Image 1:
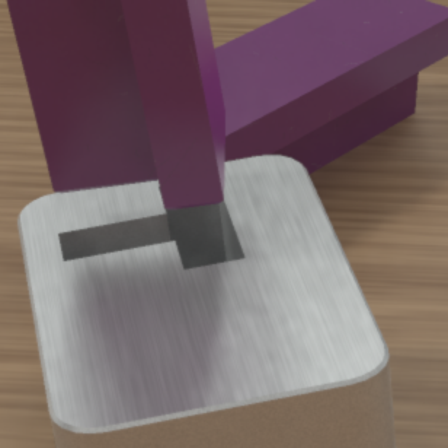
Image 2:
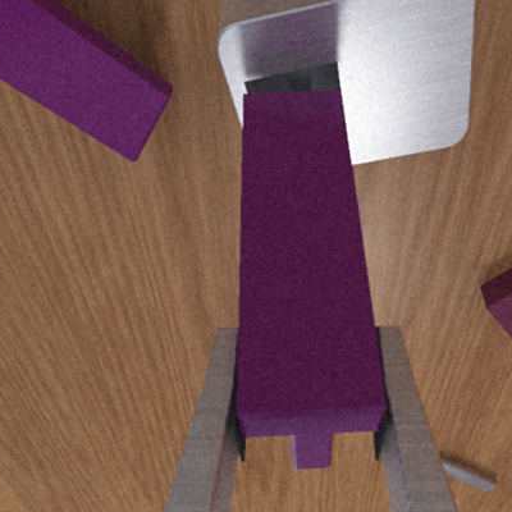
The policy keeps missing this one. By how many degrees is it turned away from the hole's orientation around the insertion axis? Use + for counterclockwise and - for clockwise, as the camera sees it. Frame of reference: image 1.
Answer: -10.8°
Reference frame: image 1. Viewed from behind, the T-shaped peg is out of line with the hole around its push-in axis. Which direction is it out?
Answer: Clockwise
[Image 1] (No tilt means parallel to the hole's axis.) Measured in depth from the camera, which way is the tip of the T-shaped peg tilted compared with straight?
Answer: Away from the camera
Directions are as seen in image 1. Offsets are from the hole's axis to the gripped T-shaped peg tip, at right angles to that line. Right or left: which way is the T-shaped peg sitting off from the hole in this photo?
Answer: right
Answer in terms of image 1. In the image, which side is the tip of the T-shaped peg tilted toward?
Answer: Right
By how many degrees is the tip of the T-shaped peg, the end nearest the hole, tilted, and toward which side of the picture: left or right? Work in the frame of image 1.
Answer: 2.9° to the right
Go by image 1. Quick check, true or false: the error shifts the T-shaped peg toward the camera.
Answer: False
